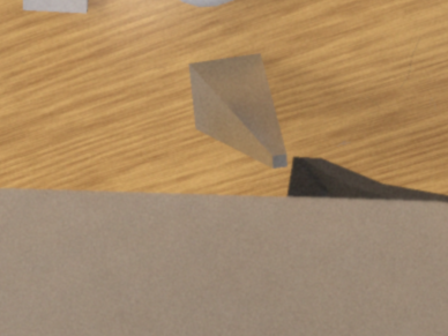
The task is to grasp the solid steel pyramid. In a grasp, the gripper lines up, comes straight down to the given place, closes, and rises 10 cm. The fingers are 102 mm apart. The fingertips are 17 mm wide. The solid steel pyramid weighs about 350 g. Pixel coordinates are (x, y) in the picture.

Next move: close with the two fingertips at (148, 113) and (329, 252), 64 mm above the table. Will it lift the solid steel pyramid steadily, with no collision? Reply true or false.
false
